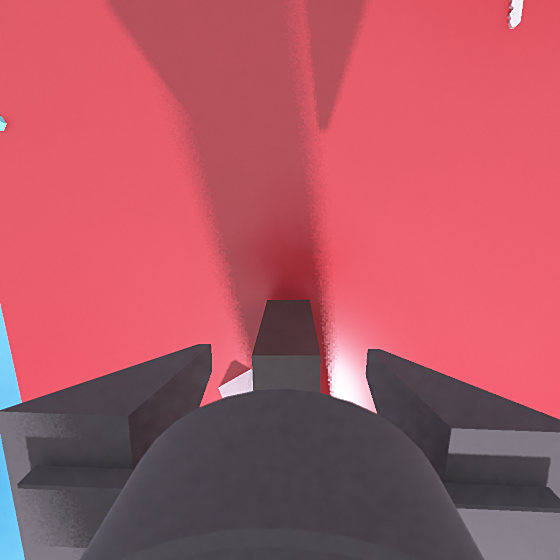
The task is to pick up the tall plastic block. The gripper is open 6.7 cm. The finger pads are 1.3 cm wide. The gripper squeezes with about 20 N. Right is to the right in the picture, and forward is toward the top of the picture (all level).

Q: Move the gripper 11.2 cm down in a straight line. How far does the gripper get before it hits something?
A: About 9.3 cm
